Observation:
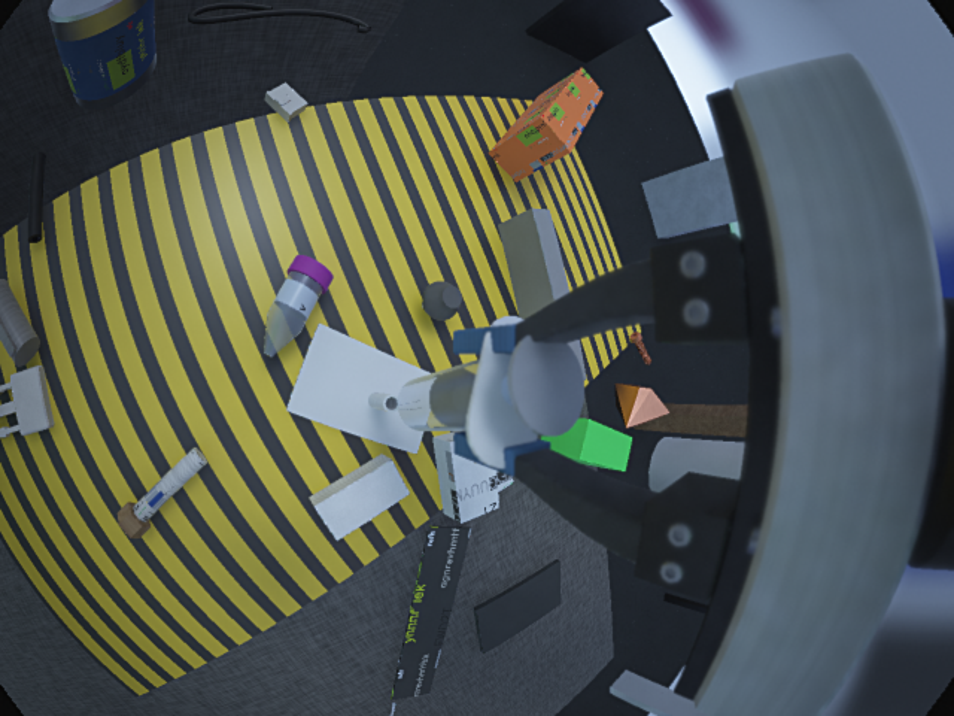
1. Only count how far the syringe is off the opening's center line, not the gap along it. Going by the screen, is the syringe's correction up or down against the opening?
The correction is up on the screen.
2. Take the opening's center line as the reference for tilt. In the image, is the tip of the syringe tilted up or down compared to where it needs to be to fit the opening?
down
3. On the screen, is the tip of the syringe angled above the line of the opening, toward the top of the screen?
No
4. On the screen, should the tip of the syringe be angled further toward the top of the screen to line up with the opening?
Yes
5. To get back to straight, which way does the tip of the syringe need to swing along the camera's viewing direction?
Toward the camera
